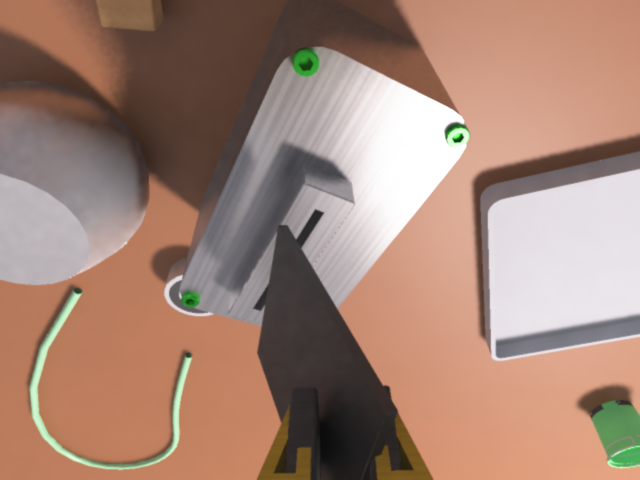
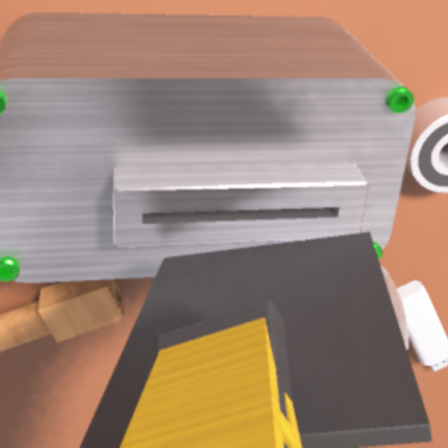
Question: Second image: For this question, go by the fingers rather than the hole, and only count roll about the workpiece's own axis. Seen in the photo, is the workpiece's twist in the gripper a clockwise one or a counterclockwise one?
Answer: It's a clockwise twist.
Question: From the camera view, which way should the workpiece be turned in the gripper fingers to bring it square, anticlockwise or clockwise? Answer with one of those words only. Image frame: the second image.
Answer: anticlockwise
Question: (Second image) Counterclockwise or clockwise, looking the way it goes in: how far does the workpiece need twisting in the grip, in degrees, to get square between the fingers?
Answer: counterclockwise, 14 degrees
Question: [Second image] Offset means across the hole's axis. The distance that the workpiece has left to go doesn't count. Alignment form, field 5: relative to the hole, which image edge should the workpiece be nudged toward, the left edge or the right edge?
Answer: Left edge
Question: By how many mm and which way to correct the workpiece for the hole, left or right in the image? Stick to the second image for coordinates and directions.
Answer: 2.6 mm left
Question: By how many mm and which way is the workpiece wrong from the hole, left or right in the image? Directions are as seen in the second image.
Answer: 2.6 mm right
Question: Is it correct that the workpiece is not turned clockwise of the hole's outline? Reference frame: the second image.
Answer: Yes
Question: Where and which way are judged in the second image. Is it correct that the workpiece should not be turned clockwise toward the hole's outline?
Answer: No
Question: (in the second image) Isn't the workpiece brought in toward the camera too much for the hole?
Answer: No
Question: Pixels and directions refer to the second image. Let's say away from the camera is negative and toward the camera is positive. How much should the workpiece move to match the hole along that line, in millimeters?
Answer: +4.0 mm
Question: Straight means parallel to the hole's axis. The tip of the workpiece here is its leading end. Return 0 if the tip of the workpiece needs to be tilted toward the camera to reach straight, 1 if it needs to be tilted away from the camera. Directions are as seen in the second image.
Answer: 0
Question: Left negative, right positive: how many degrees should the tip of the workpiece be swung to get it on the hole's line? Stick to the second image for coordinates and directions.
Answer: -10°
